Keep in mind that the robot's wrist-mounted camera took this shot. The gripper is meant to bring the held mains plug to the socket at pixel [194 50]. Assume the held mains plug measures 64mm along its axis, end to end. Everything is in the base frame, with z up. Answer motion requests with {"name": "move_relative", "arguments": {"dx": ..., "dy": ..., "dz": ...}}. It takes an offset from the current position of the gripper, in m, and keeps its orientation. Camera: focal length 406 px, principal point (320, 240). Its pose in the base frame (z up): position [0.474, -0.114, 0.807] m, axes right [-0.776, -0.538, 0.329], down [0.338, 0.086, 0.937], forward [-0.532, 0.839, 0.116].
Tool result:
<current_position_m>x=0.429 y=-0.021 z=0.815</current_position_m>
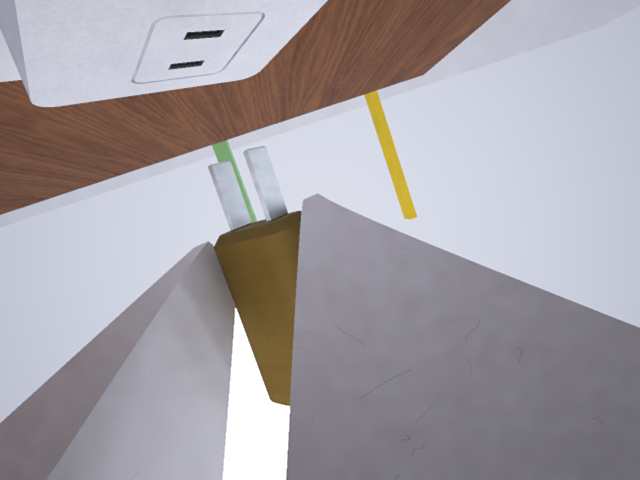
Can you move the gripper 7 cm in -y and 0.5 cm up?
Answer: {"name": "move_relative", "arguments": {"dx": 0.000, "dy": -0.070, "dz": 0.005}}
